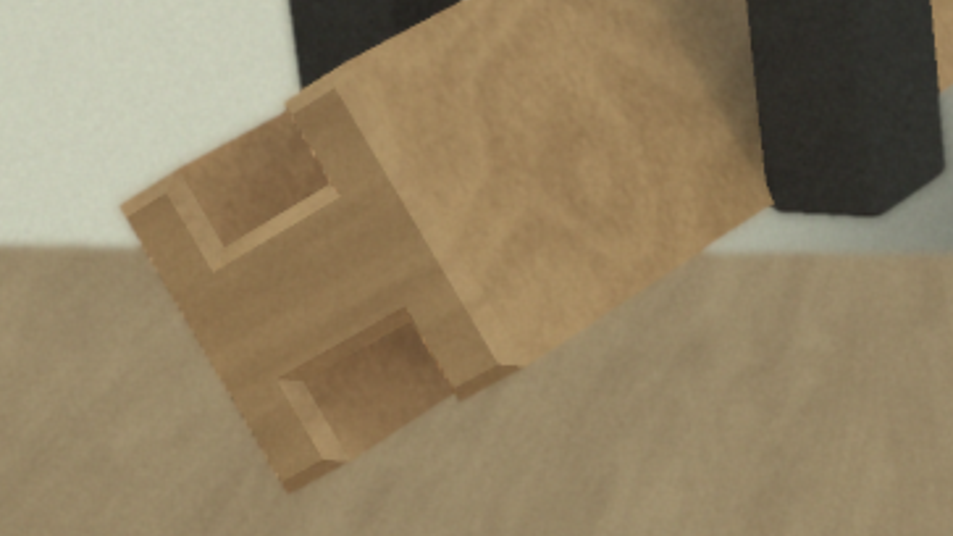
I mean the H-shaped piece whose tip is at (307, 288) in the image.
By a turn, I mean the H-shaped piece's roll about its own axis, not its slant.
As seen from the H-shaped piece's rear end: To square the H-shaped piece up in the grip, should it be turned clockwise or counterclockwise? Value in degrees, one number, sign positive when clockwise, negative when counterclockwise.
-28.1
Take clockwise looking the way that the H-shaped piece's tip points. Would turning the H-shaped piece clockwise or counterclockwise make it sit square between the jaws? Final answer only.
Counterclockwise
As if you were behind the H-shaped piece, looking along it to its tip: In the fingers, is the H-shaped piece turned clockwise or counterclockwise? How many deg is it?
Clockwise, 28.1 degrees
